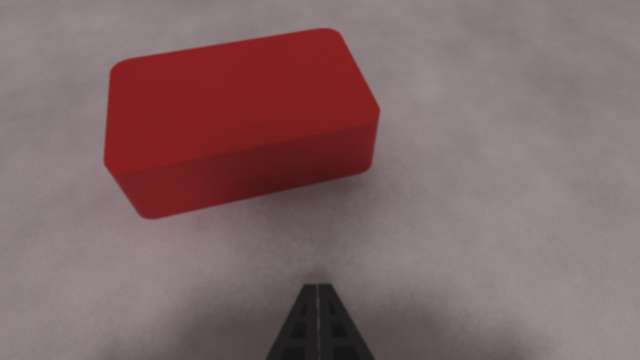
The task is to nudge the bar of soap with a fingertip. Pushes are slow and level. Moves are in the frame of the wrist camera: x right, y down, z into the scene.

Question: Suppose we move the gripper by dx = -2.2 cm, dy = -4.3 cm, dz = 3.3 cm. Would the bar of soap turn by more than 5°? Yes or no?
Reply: No
